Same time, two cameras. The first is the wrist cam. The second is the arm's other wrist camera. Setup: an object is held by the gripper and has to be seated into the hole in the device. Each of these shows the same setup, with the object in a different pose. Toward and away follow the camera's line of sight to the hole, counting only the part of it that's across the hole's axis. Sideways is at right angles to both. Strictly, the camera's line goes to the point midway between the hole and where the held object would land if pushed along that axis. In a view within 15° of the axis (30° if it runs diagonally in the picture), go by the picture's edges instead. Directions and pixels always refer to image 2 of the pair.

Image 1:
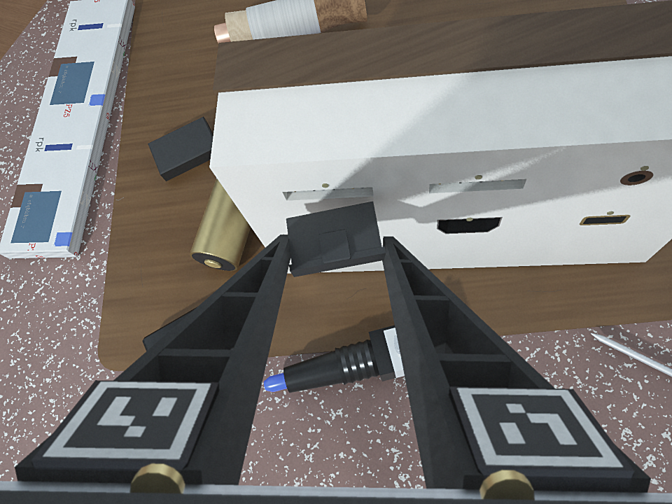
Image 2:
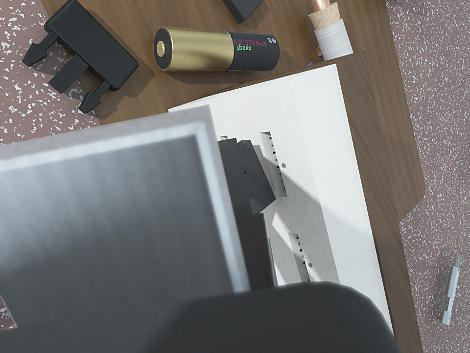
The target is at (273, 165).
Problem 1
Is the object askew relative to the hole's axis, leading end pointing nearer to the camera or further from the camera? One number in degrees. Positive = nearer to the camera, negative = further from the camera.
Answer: 4
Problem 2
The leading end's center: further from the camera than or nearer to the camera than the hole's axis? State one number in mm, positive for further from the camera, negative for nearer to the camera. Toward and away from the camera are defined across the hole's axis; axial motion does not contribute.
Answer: 3.6
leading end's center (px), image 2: (259, 169)
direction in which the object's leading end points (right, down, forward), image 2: [0.71, -0.52, 0.48]

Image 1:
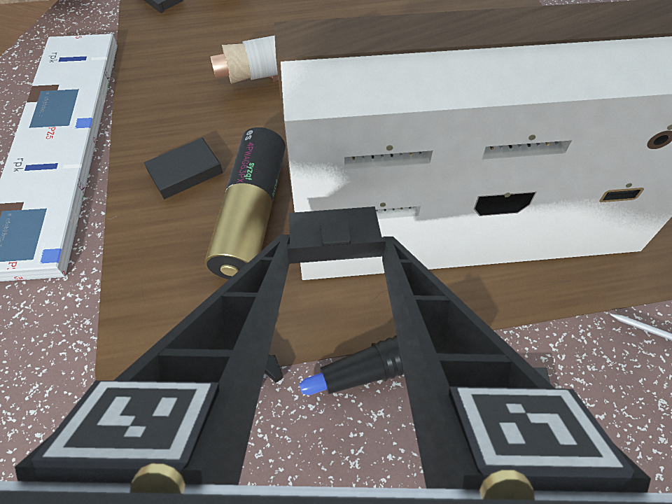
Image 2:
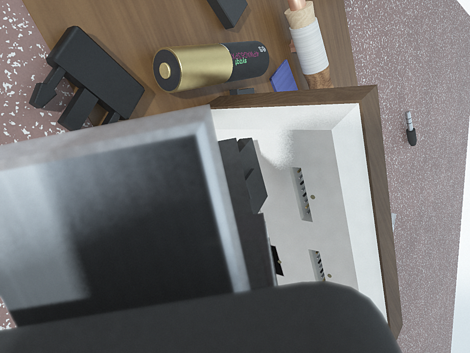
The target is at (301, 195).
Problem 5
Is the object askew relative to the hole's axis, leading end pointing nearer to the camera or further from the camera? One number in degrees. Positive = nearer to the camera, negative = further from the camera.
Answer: -12
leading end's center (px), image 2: (254, 167)
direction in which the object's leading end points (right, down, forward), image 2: [0.38, -0.50, 0.78]

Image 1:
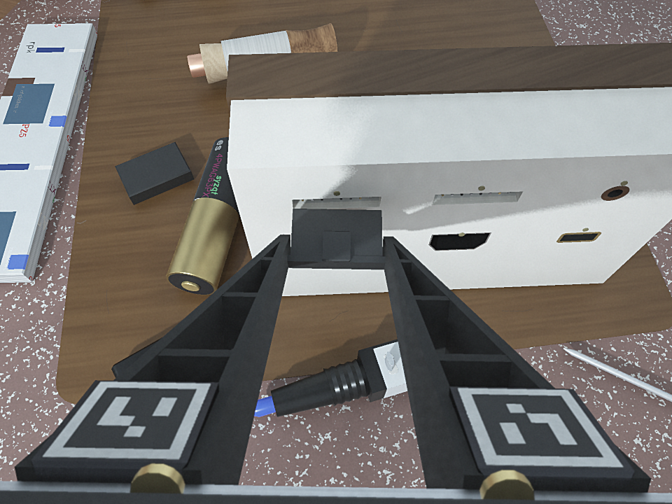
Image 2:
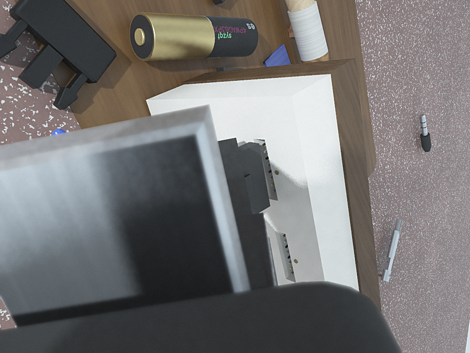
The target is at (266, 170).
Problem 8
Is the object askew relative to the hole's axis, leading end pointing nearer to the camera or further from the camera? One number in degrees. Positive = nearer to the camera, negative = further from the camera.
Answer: 3
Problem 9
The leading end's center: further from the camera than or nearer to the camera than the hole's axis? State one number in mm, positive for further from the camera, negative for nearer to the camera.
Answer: 0.1
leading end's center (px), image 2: (260, 174)
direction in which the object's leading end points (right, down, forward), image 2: [0.75, -0.38, 0.54]
